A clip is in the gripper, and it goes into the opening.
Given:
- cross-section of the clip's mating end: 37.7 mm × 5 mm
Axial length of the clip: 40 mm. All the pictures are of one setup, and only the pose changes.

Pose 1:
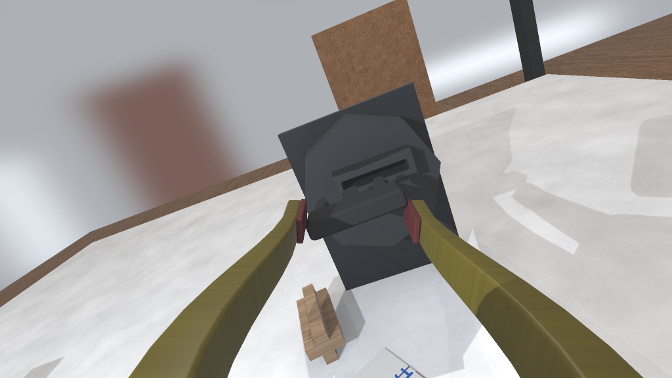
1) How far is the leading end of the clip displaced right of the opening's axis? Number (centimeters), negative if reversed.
-1.46
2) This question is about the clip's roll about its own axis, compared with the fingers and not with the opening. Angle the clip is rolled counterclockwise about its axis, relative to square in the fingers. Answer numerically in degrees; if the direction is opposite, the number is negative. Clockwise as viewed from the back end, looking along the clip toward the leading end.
21
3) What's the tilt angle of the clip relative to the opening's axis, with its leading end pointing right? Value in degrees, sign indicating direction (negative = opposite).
-3

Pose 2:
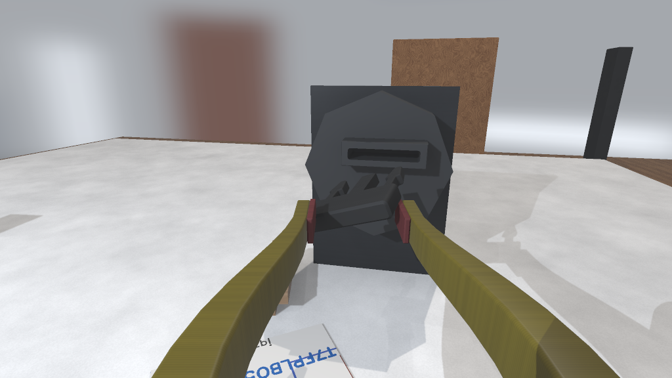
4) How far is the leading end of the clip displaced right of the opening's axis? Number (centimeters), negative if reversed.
-0.44
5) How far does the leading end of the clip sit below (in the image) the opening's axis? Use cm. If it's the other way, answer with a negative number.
0.77
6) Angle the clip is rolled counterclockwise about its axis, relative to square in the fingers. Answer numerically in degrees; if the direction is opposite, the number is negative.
25
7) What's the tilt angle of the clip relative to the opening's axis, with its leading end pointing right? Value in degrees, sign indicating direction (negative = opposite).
12

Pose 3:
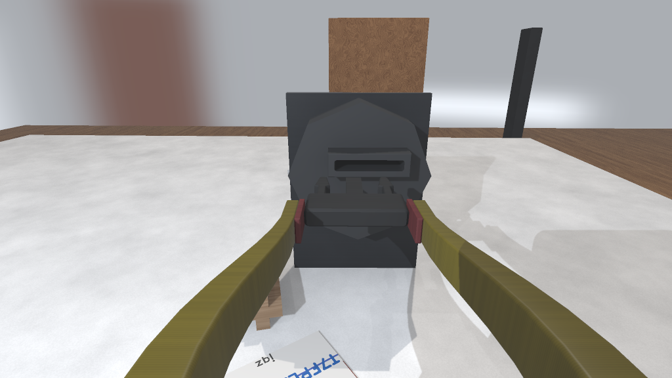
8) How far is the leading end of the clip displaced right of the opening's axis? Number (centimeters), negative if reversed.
-1.00
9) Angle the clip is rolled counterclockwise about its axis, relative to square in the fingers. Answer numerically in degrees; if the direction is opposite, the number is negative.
0
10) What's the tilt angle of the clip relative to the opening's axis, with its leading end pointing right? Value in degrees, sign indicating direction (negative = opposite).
1

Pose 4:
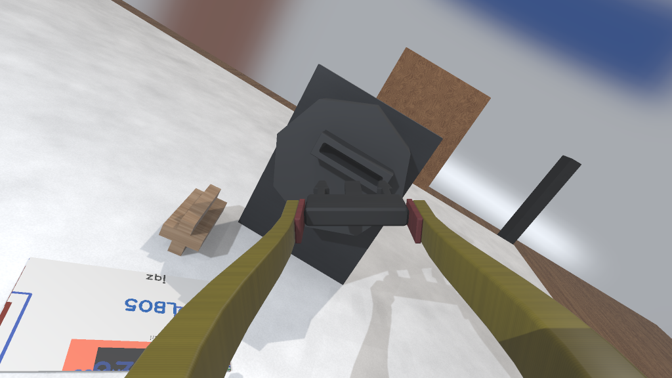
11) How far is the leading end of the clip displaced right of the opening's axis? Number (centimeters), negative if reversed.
0.32
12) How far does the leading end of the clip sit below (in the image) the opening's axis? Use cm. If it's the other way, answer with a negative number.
0.61
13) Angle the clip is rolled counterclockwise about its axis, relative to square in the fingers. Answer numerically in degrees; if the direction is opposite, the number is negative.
0
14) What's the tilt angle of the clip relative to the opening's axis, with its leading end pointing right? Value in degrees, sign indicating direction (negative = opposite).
-9

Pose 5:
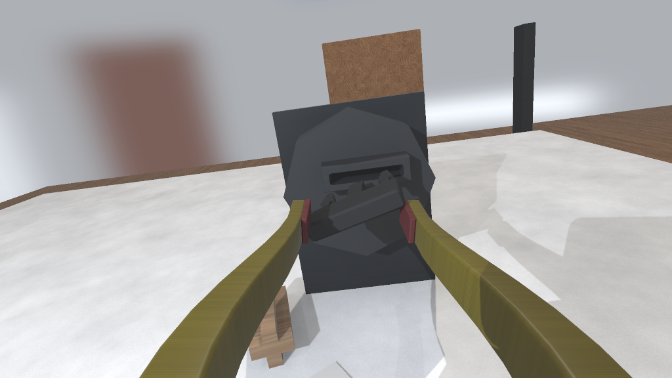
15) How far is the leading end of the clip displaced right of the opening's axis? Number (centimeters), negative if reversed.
-0.57
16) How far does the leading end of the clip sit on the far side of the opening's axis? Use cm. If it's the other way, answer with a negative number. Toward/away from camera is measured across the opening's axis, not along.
0.31
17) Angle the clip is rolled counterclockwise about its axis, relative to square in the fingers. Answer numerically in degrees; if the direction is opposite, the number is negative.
25
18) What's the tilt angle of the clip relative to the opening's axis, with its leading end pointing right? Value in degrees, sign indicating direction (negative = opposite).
5

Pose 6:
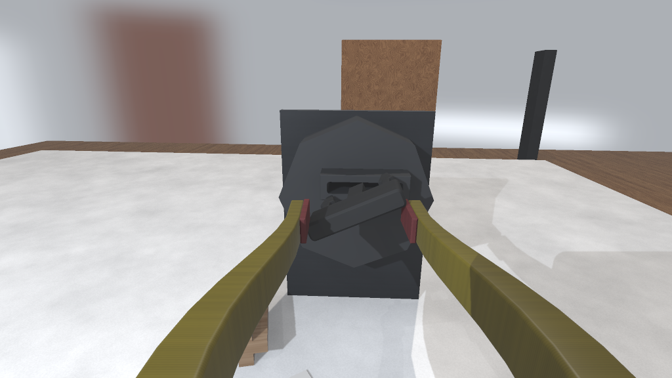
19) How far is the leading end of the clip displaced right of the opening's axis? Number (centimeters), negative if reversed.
-0.35
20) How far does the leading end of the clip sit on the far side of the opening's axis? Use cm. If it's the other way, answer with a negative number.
-0.07
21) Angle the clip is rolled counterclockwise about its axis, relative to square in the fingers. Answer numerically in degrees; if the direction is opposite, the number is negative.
24
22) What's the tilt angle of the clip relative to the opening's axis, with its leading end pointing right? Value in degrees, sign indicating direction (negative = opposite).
3

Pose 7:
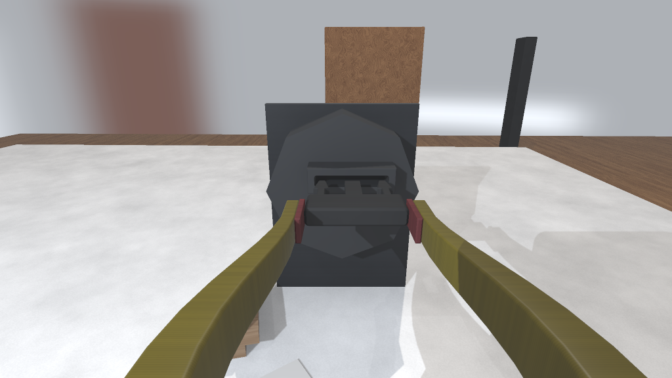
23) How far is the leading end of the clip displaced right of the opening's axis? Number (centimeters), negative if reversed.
0.00
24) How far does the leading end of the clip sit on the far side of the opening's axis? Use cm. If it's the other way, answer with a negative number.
0.00
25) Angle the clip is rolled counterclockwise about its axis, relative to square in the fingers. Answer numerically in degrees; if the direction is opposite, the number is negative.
0
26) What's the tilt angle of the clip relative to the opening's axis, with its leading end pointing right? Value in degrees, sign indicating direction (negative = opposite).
0

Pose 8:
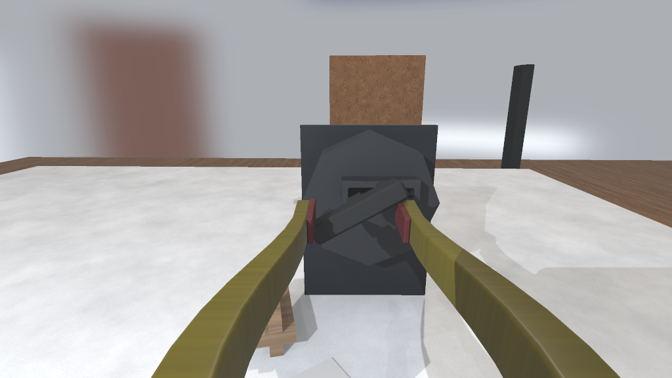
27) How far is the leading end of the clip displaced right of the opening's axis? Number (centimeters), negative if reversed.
-1.45
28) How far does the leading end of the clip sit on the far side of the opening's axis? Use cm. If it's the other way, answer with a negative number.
-0.88
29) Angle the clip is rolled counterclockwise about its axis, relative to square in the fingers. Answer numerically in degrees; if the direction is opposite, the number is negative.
28
